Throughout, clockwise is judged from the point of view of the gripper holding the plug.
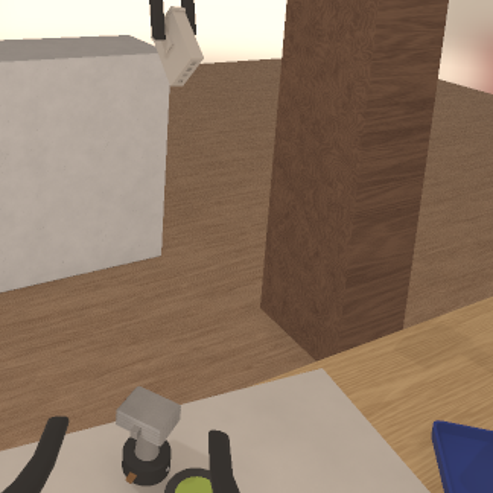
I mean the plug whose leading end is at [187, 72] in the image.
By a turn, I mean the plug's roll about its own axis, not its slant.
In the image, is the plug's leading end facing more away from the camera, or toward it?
Toward
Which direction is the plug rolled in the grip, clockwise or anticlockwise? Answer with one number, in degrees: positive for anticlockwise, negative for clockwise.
8
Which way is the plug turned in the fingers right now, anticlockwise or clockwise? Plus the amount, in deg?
8° anticlockwise
